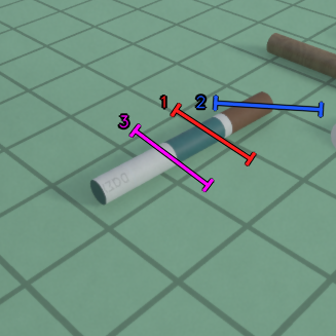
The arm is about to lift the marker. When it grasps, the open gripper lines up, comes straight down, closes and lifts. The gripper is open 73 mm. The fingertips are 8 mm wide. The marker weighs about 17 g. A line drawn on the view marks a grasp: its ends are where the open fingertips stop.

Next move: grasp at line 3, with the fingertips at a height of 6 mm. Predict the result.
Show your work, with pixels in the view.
Open fingertips: (135, 130) and (208, 185)
Way in: clear.
The fingers overlap it by 10 mm from their tips.
Width at the pads: 15 mm
Once gripped, the pads press on it head-on.
Weight: about 17 g
Center of mass: (190, 142), 18 mm horizontally from the middle of where it's gripped
The pads can hold that.
Answer: It's held firmly, and lifts cleanly.
